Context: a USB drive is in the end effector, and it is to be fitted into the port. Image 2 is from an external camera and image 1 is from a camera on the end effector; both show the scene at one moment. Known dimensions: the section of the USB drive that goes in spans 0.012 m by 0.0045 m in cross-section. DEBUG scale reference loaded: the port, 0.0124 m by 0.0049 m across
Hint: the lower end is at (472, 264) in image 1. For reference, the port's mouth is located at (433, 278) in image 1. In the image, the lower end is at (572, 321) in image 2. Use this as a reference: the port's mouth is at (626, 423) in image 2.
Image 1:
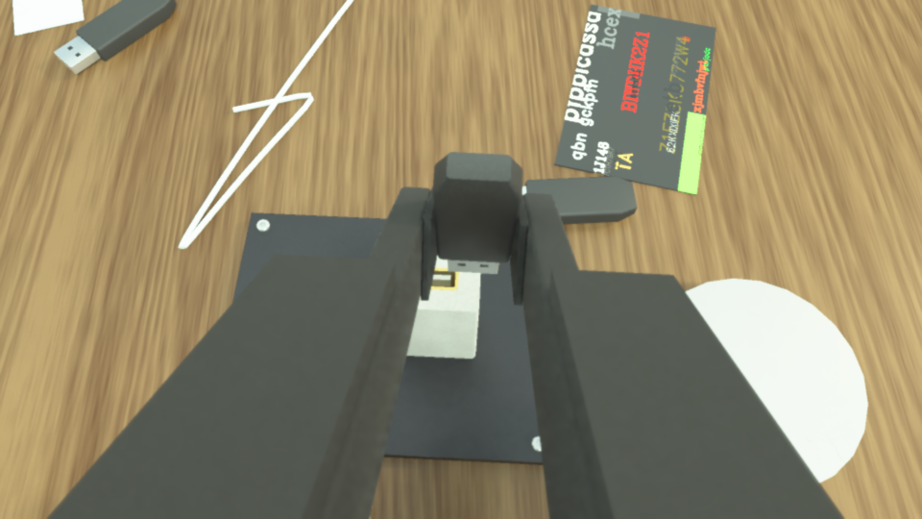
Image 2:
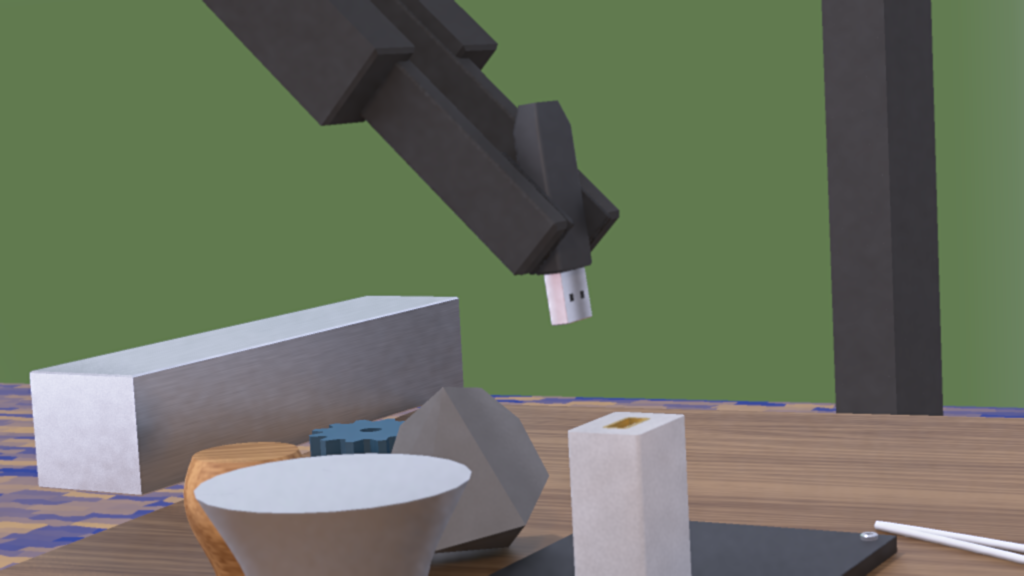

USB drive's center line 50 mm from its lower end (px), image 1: (478, 169)
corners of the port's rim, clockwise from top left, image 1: (411, 269), (455, 271), (455, 287), (410, 285)
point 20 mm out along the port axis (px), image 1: (431, 245)
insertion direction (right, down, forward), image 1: [-0.01, 0.44, 0.90]
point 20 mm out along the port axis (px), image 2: (622, 339)
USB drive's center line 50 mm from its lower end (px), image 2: (538, 107)
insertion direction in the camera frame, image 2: [0.05, 0.99, 0.11]
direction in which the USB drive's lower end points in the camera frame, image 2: [0.16, 0.99, 0.06]
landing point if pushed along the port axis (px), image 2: (577, 430)
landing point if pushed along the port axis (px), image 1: (470, 305)
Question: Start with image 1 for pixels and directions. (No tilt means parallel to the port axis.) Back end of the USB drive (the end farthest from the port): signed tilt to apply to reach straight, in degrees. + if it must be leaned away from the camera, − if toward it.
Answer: 7°
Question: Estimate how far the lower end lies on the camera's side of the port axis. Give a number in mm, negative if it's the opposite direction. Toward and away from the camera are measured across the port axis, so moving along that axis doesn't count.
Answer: 8.1
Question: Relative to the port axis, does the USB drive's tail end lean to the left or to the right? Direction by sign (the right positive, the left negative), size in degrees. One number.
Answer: 0
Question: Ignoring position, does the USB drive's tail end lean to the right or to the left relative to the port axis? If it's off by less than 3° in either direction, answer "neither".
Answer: neither
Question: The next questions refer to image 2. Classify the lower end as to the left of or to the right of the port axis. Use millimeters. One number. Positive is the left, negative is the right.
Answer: 11.6
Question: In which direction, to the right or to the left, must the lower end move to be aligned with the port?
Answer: right
